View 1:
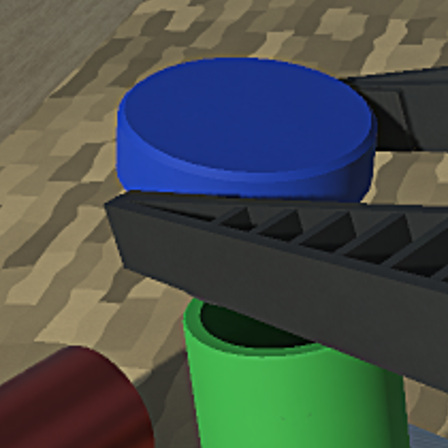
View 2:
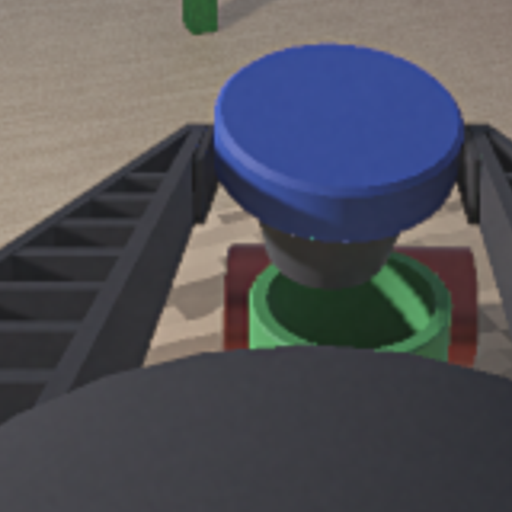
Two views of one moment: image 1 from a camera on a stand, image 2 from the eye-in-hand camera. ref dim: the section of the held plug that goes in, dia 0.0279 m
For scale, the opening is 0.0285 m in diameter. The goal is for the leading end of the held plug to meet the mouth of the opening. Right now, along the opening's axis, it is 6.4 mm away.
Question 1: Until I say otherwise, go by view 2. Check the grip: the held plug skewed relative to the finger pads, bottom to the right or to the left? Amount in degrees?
Left, 5°

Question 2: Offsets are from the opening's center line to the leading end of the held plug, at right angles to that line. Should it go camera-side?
Yes.

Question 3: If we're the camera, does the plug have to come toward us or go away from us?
toward us

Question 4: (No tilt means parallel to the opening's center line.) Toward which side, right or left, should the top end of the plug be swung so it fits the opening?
left

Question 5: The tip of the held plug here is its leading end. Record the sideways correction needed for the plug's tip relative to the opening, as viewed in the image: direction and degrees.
Right, 3°

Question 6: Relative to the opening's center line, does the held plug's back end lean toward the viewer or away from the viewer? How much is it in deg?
Toward, 11°
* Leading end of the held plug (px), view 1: (239, 270)
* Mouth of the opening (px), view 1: (289, 303)
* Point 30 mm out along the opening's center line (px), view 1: (268, 132)
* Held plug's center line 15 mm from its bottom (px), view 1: (244, 189)
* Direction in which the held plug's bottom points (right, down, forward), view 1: [-0.13, 0.89, 0.44]
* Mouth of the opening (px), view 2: (351, 296)
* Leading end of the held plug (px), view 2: (327, 243)
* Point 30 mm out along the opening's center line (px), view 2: (358, 136)
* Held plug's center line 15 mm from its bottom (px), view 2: (334, 176)
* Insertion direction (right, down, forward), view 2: [-0.04, 0.92, 0.39]
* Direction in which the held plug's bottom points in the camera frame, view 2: [-0.08, 0.82, 0.56]
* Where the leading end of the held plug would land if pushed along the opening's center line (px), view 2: (326, 275)
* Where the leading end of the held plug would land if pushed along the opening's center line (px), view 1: (244, 305)
